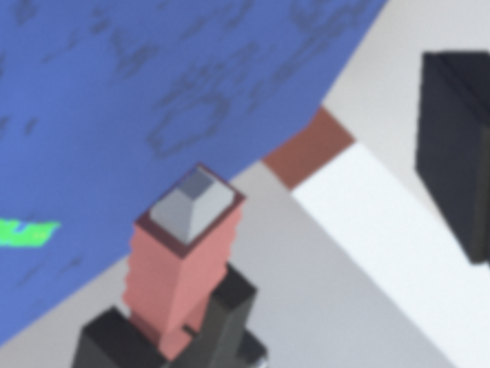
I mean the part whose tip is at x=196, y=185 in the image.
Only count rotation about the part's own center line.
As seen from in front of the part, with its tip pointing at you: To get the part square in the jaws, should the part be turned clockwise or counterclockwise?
Clockwise
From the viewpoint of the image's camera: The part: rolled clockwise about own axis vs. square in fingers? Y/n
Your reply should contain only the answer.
No
